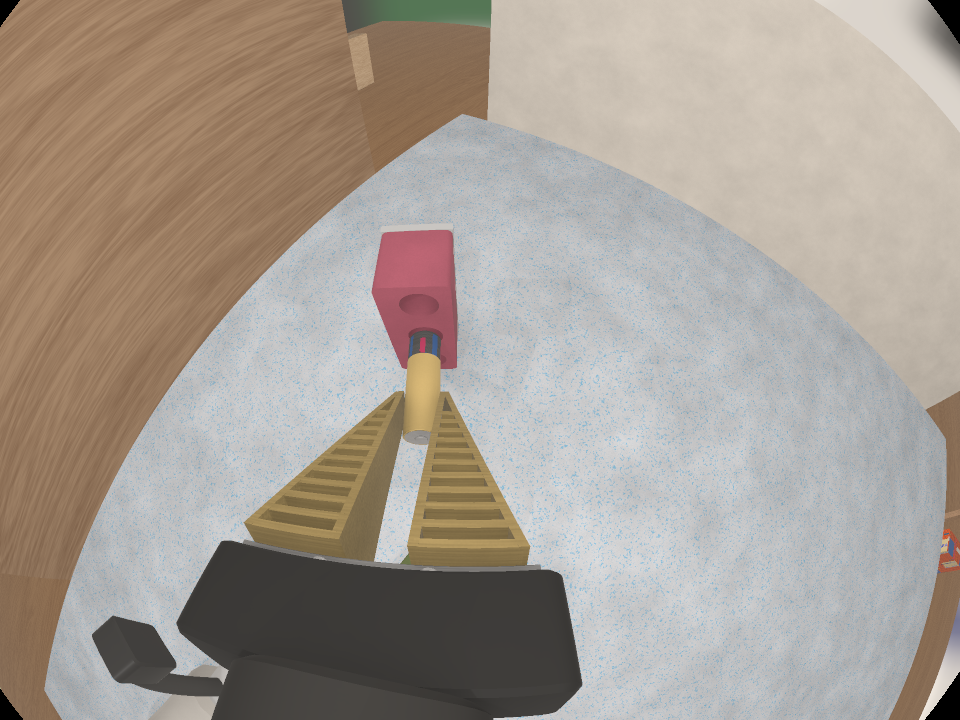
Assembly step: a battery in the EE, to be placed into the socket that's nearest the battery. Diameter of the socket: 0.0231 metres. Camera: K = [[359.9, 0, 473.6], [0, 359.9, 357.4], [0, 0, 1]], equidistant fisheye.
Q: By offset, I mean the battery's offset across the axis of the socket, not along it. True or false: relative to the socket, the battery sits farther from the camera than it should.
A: True
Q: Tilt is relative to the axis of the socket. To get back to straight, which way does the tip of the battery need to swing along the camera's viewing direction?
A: Toward the camera
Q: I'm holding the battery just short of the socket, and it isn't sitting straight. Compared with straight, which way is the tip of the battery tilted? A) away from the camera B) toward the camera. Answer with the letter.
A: A
